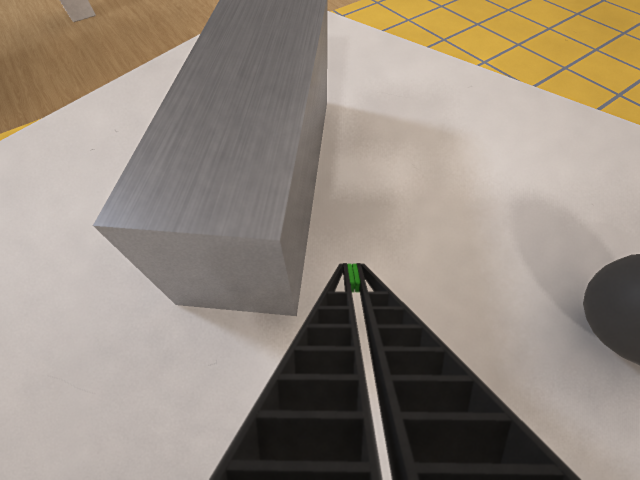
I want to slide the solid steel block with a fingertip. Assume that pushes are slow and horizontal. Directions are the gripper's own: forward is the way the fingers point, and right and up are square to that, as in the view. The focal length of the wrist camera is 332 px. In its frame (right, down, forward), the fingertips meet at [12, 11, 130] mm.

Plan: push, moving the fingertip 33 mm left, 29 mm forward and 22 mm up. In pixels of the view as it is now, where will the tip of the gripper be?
[276, 195]

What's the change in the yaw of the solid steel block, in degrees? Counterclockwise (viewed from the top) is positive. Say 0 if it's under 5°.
-13
